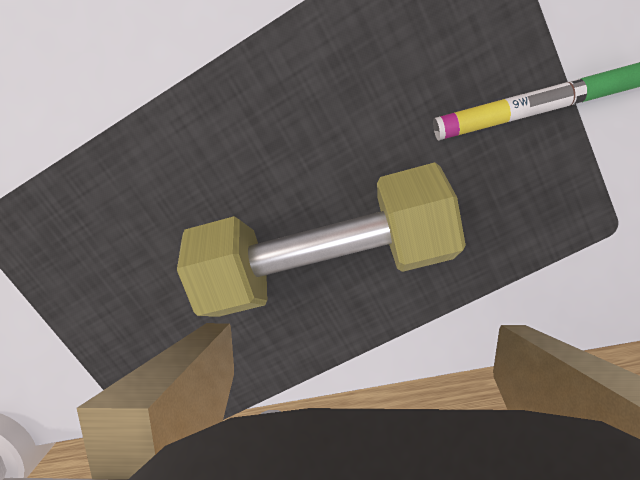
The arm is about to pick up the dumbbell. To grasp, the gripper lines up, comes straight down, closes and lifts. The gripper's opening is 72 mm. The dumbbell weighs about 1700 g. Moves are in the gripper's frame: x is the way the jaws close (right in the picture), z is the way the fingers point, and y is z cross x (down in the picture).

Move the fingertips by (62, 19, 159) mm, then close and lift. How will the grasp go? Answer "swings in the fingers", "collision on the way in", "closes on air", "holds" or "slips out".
slips out

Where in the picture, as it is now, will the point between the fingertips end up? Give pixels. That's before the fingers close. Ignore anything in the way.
(435, 241)

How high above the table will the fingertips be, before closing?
52 mm
